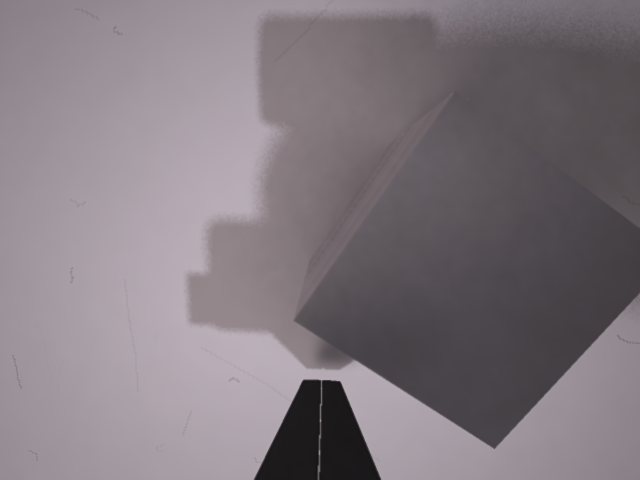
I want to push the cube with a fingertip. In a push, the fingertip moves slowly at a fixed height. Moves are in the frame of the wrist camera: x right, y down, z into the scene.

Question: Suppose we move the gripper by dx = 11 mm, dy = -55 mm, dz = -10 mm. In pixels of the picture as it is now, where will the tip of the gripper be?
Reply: [351, 246]

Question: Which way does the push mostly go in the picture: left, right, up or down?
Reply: up

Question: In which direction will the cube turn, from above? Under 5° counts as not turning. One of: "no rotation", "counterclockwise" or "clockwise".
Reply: clockwise

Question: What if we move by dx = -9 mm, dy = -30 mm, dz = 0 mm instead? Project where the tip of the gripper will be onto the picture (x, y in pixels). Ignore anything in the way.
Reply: [298, 309]
